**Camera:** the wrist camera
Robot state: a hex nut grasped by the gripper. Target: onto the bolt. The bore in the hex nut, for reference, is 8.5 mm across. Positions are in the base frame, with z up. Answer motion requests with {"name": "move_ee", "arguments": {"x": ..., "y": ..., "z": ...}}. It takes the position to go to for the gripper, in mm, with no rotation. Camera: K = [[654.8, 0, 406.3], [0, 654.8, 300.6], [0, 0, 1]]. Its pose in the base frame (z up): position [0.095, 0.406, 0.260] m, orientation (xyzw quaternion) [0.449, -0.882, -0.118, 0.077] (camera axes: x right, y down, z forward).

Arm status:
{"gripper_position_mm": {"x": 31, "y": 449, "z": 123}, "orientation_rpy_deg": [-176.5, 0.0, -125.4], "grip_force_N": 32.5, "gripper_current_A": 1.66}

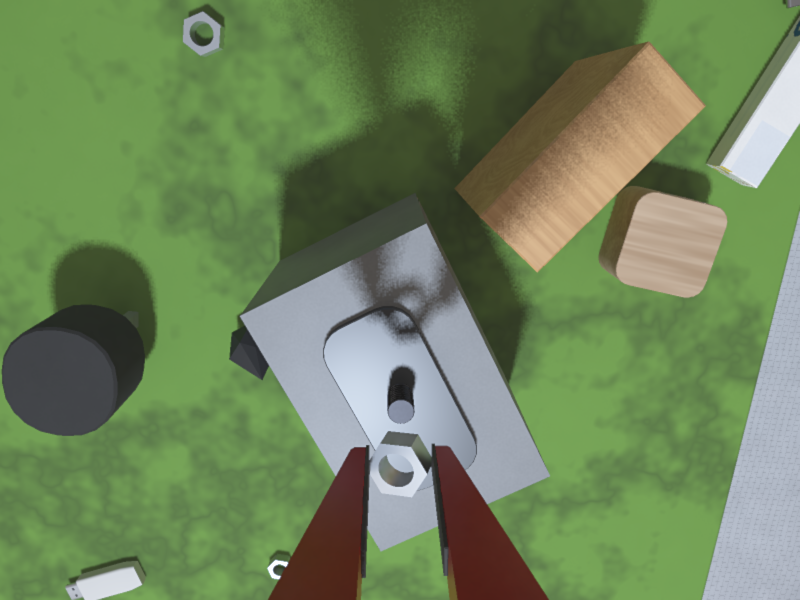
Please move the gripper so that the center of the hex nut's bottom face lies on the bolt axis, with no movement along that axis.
{"name": "move_ee", "arguments": {"x": 29, "y": 451, "z": 123}}
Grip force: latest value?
32.5 N
